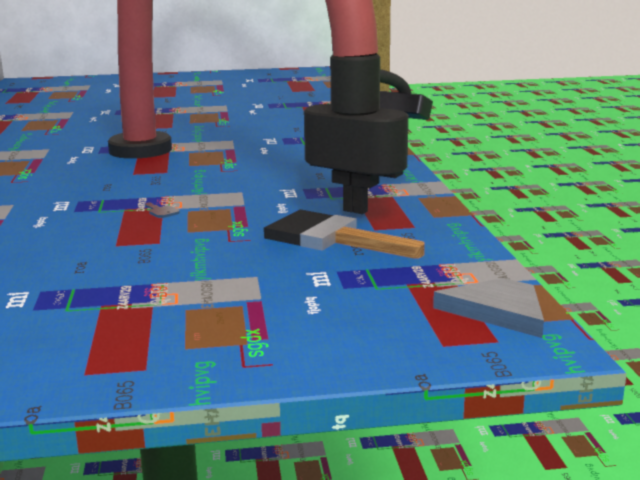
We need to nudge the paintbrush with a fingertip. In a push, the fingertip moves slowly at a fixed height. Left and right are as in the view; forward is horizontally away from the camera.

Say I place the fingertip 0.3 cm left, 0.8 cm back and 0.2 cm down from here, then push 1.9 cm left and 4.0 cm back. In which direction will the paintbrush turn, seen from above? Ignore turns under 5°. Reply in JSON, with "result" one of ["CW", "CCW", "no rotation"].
{"result": "no rotation"}
